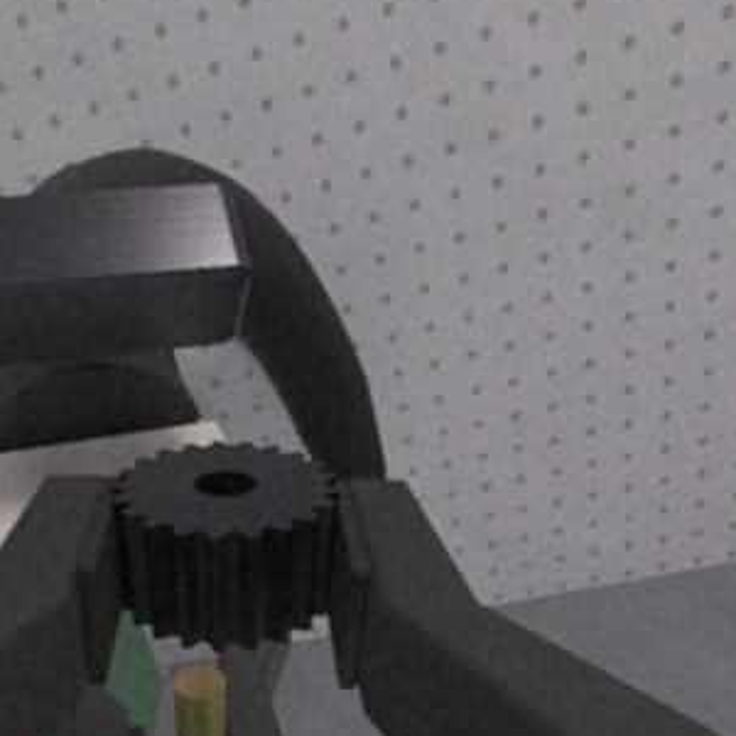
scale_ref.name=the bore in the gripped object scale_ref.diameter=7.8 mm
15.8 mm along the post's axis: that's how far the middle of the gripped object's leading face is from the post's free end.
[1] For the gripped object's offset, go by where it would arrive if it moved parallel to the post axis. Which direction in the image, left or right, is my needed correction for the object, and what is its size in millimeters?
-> Left, 4 mm

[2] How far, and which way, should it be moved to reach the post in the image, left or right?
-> 4 mm left

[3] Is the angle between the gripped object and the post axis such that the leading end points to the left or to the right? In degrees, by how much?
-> 1° right

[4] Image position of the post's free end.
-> x=200, y=681

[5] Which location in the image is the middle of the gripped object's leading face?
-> x=226, y=589

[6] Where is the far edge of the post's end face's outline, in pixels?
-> x=200, y=665

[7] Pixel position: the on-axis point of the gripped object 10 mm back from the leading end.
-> x=225, y=523

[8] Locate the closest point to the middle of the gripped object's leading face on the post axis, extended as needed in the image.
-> x=199, y=590

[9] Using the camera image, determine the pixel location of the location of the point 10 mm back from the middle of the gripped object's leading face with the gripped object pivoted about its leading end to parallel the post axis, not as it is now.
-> x=227, y=523

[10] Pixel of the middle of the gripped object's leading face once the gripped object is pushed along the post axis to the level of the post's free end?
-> x=225, y=680
